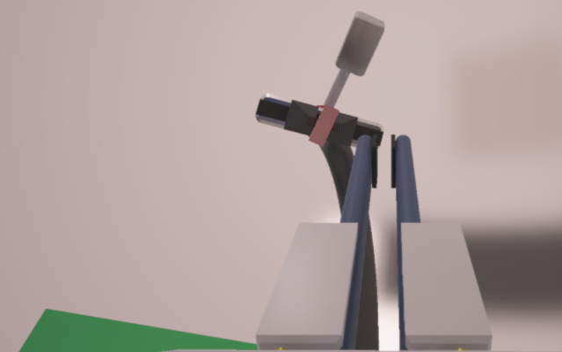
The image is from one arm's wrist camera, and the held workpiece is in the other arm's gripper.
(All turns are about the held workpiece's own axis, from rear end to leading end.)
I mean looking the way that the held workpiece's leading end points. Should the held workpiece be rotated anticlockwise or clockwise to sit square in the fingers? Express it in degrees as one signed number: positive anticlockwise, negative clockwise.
-10
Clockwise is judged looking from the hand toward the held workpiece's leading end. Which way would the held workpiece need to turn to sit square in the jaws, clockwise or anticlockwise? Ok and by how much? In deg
10° clockwise
